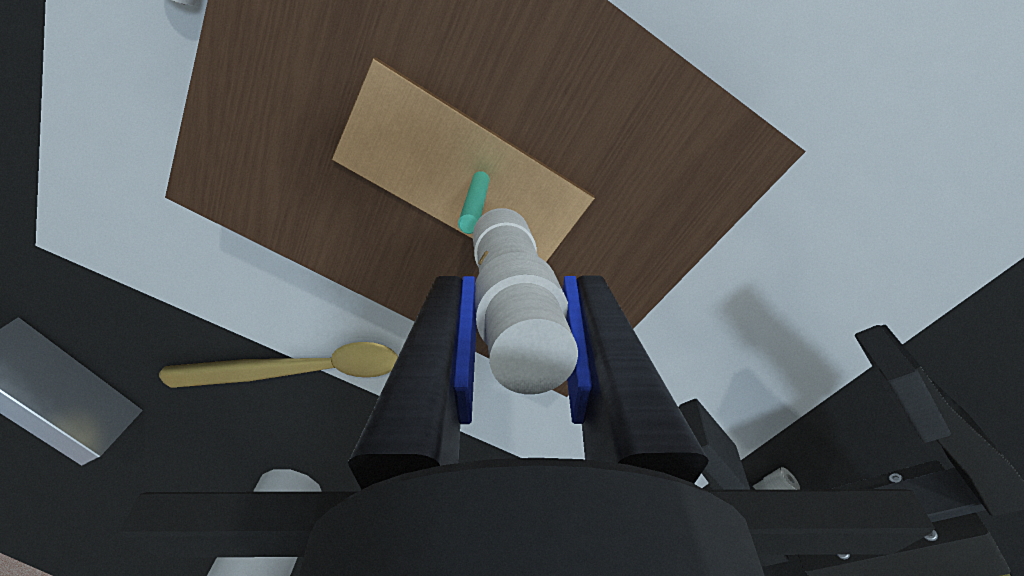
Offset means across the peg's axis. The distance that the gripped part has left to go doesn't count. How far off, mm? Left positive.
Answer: -10.1 mm

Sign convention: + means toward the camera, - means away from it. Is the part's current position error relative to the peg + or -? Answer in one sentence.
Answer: The error is +.

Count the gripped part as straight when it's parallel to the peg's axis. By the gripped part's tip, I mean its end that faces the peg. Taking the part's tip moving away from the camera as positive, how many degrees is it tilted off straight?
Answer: 9.0°

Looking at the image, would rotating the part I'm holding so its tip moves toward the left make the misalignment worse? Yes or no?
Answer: Yes

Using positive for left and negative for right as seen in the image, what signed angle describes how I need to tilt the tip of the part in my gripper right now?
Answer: -6.6°

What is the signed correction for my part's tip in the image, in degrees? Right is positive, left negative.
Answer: 6.6°
